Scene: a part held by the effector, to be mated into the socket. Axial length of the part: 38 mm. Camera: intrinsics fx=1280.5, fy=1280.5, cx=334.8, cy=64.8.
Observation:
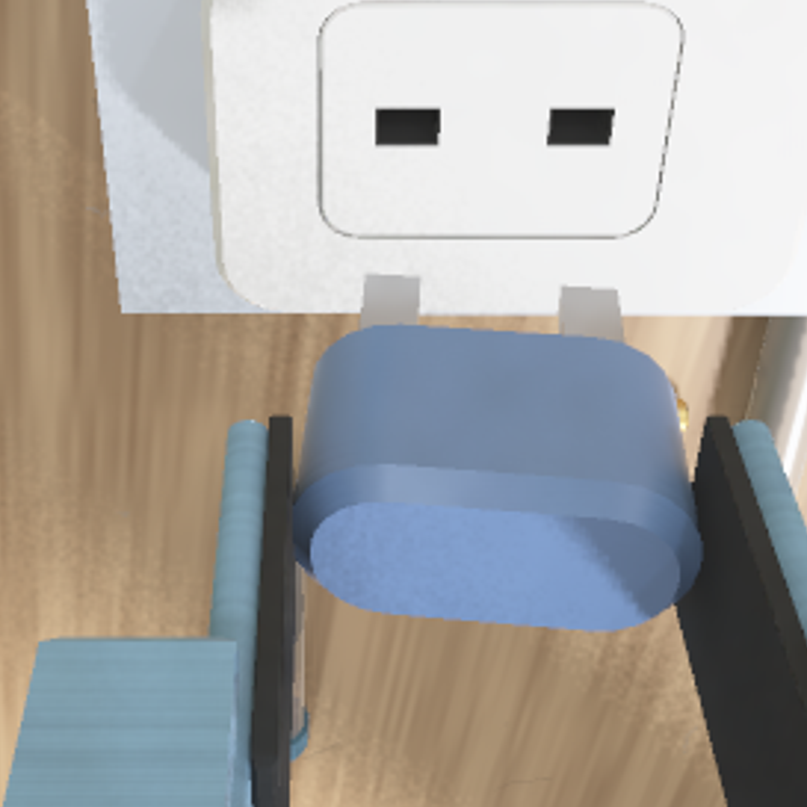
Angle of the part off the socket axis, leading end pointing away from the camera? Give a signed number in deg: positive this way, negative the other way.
1.6
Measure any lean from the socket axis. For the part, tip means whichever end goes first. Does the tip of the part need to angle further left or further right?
Further left
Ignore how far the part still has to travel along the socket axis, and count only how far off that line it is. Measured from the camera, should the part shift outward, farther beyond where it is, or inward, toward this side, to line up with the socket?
Inward
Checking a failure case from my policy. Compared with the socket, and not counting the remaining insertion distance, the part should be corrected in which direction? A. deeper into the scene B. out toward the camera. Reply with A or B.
B
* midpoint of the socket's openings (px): (494, 127)
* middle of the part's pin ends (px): (489, 291)
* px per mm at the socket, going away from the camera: 6.5
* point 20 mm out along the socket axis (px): (512, 223)
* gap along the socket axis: 24 mm
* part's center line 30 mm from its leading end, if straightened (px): (522, 503)
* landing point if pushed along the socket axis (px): (470, 169)
